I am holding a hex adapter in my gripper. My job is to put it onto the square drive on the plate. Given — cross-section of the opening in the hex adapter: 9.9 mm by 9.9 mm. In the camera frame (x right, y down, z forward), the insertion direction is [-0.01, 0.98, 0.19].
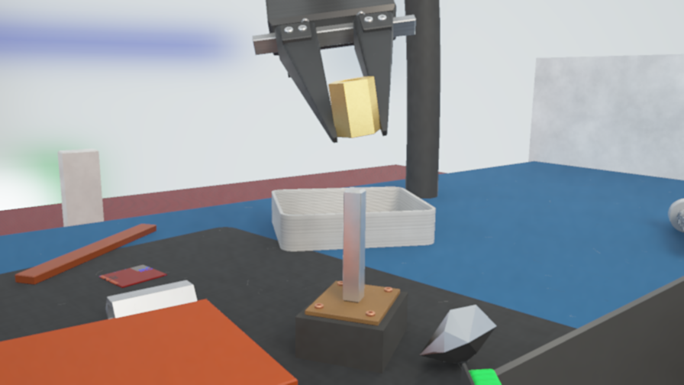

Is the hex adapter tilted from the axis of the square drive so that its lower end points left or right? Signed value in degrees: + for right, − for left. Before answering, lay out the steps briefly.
Lower end at (358,133)
20 mm back along its center line: (353,93)
If it were straight, that would be at (359,93)
The difference has a component of 6.3 px left
At about 2.01 px/mm, that's 6.3 / 2.01 = 3.1 mm
Its top leans asin(3.1 / 20) = 9° that way, so its lower end points right
So: 9

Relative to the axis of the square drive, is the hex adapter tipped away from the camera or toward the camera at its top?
toward

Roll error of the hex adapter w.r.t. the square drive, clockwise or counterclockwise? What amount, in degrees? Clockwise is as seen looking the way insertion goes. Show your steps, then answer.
Across its lower end, its midline runs from (339,135) to (377,131)
Matched to the square drive, that would run from (340,135) to (377,131)
So it's rolled about 0°
So: 0 degrees

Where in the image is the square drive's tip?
(355,188)

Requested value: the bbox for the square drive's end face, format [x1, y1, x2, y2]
[345, 186, 364, 190]

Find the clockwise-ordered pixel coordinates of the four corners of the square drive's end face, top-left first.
(345,189), (350,186), (364,187), (360,190)

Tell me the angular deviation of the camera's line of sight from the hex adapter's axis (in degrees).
80

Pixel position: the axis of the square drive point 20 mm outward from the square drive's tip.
(355,149)

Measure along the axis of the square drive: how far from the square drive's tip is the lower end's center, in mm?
28.3 mm

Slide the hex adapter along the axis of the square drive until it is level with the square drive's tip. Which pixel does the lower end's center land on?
(357,188)
